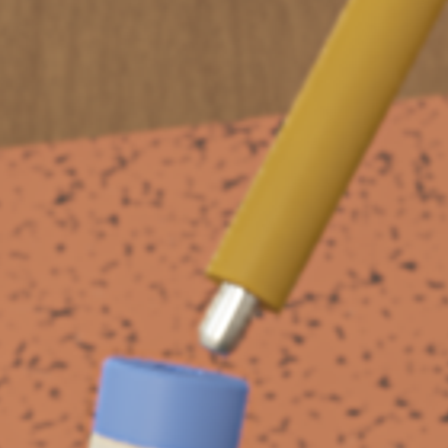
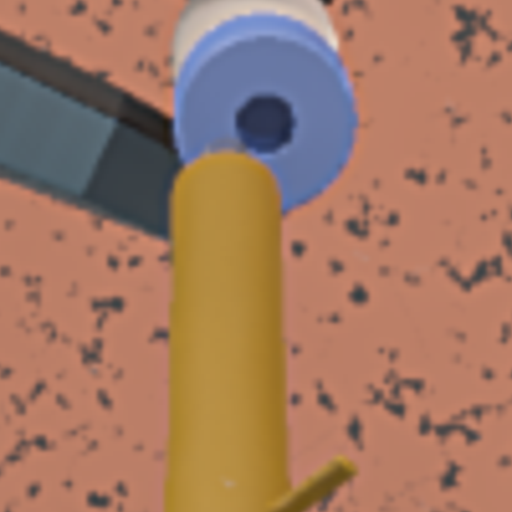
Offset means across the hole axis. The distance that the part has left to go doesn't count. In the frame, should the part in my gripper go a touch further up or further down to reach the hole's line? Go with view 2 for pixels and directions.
up
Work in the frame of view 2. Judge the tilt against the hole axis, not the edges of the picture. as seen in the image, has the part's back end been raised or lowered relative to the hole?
it's been lowered.
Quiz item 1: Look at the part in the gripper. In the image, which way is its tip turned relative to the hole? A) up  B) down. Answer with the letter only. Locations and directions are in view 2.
A
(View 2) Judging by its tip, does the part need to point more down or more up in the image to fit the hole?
down
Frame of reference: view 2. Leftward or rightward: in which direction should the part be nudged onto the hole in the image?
Rightward
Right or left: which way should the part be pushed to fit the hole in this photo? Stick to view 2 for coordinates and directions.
It should be pushed to the right.
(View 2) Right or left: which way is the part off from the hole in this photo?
It's off to the left.
